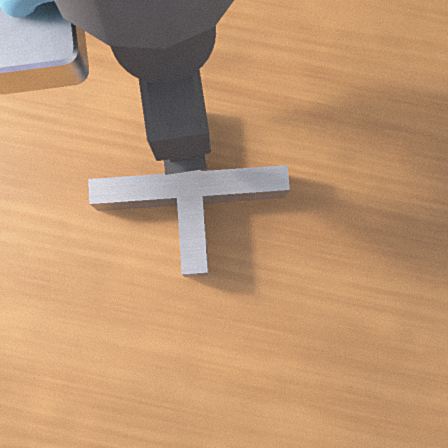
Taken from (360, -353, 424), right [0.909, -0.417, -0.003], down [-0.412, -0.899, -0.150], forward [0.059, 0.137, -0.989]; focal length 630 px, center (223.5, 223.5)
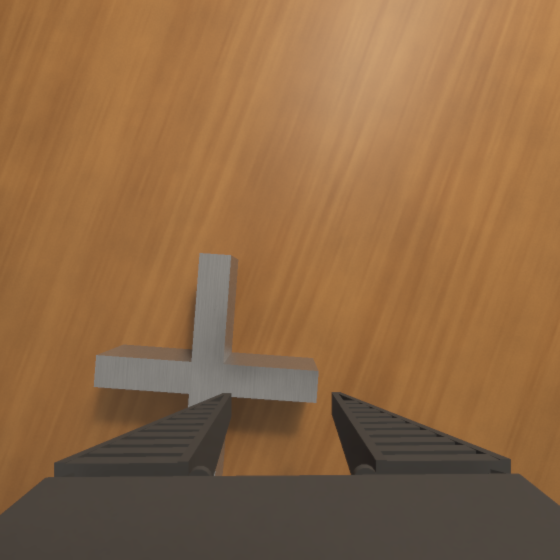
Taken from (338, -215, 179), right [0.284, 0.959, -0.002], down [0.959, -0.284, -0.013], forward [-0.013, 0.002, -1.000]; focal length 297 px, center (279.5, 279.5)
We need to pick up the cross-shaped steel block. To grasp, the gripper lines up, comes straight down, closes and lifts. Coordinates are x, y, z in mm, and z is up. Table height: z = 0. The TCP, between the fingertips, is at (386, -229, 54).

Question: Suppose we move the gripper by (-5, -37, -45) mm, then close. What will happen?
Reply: A finger hits the cross-shaped steel block on the way in.

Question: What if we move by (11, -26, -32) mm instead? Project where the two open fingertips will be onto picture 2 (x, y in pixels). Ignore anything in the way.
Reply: (200, 413) and (280, 412)

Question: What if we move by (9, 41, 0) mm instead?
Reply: (329, 396) and (429, 395)

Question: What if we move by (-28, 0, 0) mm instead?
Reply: (212, 340) and (312, 339)

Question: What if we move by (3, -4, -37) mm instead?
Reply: (236, 384) and (313, 383)

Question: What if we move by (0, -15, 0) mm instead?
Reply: (196, 414) and (296, 413)
